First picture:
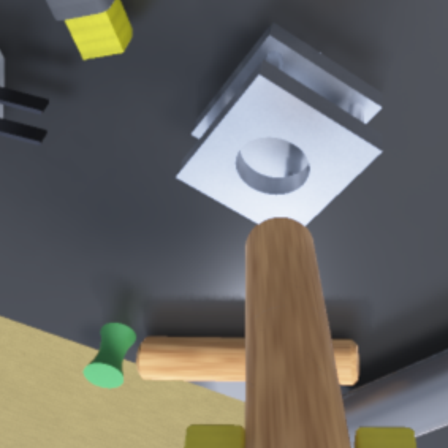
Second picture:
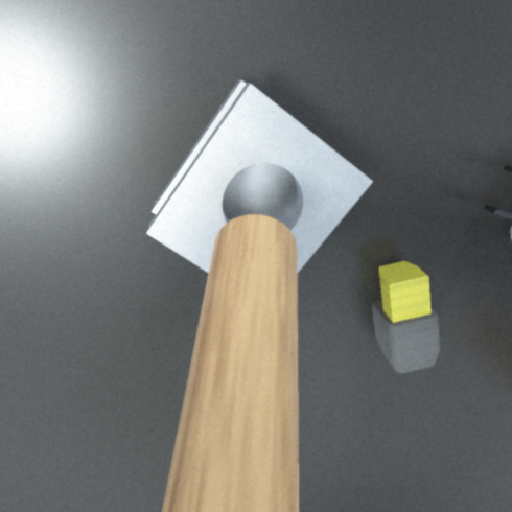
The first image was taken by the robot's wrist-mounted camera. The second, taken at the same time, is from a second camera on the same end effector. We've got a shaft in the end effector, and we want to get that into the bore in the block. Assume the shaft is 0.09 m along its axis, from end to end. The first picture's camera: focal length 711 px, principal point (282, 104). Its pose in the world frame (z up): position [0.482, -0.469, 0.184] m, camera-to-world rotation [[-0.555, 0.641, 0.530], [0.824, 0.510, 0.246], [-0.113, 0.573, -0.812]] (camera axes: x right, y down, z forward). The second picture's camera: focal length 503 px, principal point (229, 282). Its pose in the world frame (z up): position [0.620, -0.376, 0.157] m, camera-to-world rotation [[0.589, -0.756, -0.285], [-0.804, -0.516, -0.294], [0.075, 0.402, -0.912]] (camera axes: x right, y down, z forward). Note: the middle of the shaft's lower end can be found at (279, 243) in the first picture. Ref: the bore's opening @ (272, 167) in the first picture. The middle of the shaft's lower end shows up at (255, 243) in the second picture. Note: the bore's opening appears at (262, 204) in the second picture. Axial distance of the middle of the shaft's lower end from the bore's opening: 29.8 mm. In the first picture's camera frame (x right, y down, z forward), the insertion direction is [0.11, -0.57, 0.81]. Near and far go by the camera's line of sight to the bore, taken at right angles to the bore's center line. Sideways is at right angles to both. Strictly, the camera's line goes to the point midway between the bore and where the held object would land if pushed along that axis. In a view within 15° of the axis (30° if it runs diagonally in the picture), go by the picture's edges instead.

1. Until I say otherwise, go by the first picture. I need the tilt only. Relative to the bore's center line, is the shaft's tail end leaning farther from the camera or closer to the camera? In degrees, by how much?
Closer, 19°
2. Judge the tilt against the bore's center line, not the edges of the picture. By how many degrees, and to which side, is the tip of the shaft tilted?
6° to the left
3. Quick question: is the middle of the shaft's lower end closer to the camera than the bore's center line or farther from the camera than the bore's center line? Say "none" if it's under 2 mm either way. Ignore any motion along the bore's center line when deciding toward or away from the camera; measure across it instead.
none
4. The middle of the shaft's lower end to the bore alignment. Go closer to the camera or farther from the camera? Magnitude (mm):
Farther, 1 mm
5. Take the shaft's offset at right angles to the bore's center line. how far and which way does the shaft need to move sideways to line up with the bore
5 mm left
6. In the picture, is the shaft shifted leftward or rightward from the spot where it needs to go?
It's shifted rightward.
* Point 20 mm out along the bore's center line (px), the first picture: (263, 215)
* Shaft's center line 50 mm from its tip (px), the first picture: (291, 374)
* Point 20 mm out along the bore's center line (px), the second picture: (274, 227)
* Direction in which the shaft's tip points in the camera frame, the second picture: [0.10, -0.66, 0.75]
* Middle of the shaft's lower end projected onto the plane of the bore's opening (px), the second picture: (242, 205)
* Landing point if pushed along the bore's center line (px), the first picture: (291, 167)
